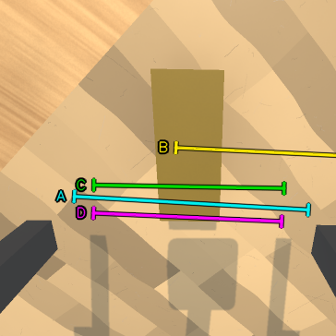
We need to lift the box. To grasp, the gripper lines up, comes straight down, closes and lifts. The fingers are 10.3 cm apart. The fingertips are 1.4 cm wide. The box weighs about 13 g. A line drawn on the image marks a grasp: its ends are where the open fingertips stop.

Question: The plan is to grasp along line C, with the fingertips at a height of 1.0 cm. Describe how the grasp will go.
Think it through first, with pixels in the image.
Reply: Open fingertips: (93, 185) and (284, 188)
Way in: clear.
The fingers overlap it by 1.7 cm from their tips.
Width at the pads: 2.8 cm
Once gripped, the pads press on it head-on.
Weight: about 13 g
Center of mass: (191, 144), 2.5 cm horizontally from the middle of where it's gripped
The pads can hold that.
Answer: It's held firmly, and lifts cleanly.
